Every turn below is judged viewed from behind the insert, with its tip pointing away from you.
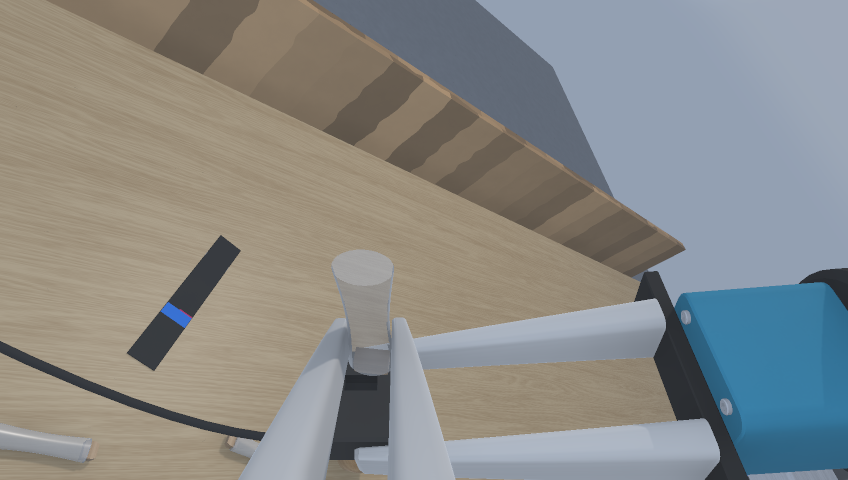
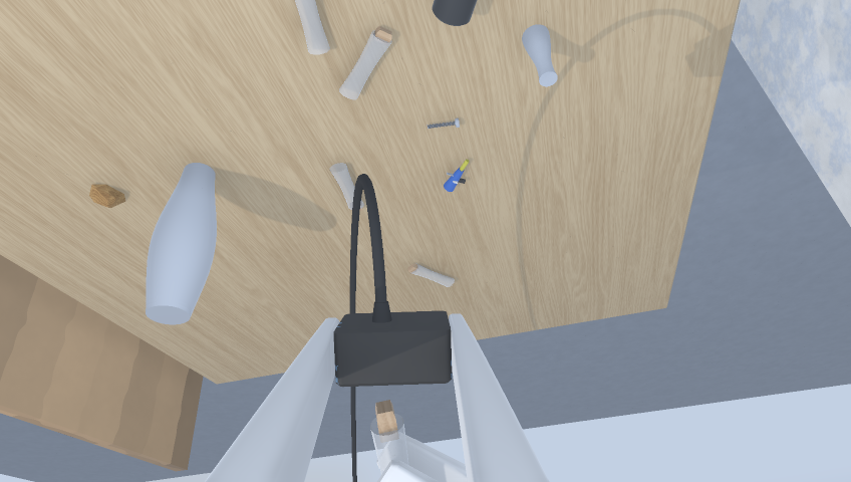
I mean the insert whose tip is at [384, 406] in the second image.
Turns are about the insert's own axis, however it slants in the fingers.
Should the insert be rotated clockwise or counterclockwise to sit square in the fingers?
counterclockwise

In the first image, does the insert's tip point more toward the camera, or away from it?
away

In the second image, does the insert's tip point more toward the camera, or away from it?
toward

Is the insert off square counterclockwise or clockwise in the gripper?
clockwise
